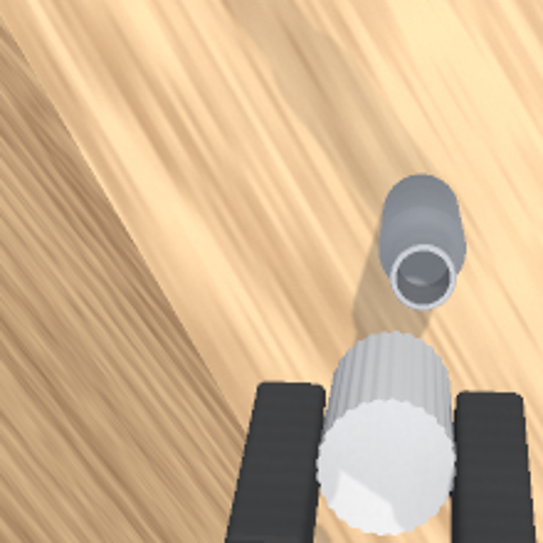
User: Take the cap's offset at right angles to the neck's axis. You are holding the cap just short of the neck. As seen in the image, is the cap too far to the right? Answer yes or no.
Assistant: No

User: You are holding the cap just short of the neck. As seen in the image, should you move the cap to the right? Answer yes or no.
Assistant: Yes
